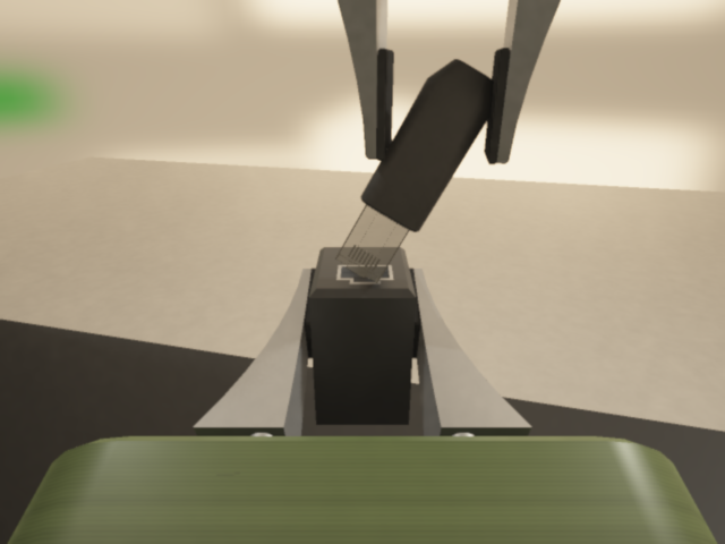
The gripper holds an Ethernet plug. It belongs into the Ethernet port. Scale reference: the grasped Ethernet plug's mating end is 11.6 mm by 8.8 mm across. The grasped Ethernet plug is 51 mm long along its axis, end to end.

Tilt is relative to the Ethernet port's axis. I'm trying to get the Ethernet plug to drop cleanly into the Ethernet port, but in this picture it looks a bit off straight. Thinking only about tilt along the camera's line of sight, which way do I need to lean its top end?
Toward the camera

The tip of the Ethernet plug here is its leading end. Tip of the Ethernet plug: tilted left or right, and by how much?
Left by 30°

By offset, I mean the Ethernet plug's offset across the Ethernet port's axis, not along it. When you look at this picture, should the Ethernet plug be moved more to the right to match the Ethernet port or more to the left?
right

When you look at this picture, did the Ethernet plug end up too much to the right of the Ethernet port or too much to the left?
left

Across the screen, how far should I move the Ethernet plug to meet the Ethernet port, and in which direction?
1.8 mm to the right

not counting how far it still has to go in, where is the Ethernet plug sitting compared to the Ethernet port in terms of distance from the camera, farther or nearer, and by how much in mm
nearer, 4.9 mm

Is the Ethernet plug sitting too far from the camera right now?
No

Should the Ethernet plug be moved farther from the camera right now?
Yes
